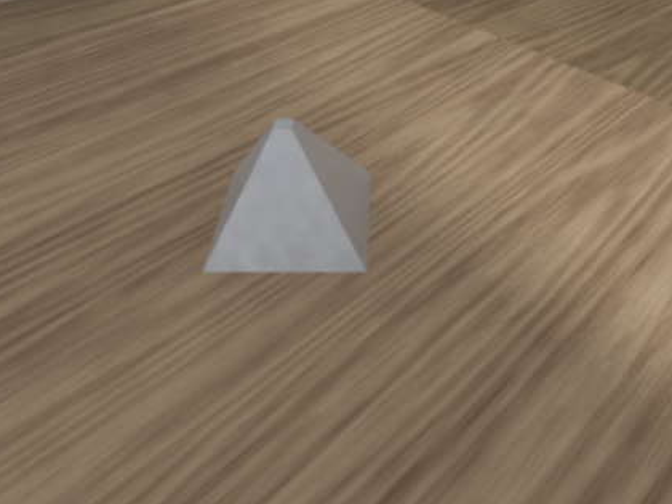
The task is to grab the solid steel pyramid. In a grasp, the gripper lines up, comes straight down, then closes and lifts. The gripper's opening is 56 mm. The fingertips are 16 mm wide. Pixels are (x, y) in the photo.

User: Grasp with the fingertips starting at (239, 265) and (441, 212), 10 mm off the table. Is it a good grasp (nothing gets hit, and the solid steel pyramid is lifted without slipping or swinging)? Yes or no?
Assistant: No
